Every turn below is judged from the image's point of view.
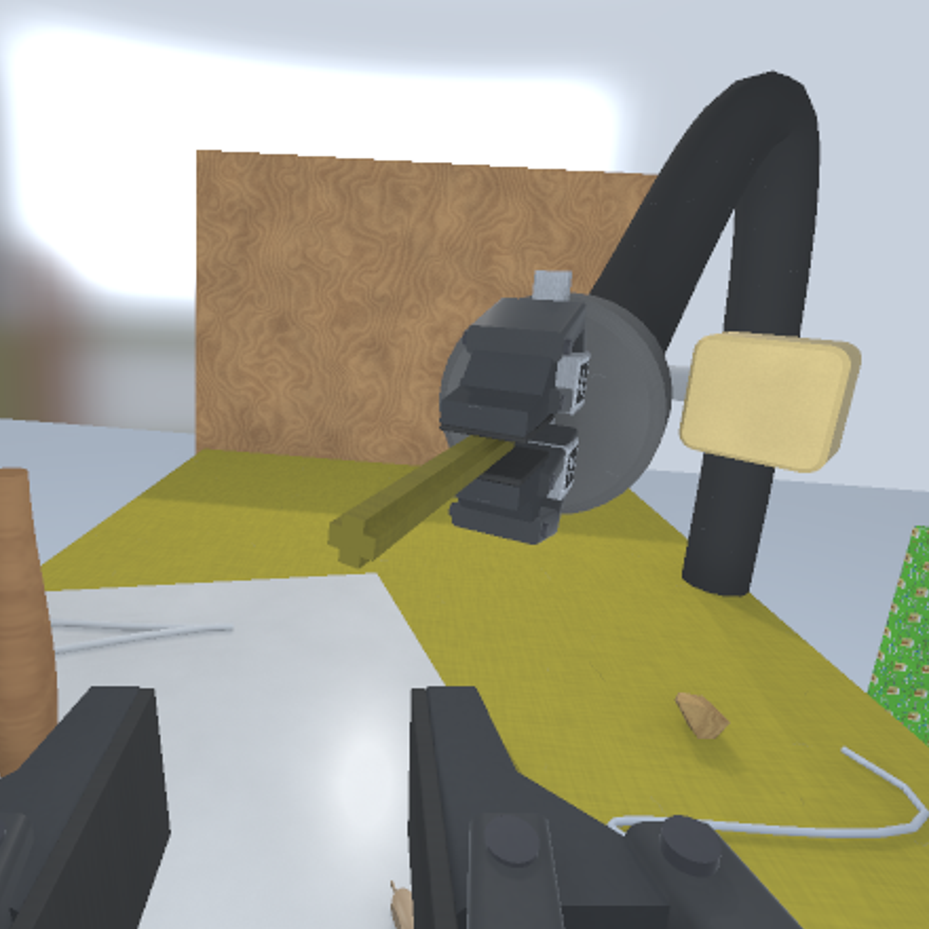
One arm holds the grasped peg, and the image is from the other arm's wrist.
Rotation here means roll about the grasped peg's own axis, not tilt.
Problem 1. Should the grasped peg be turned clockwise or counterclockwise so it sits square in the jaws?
Counterclockwise
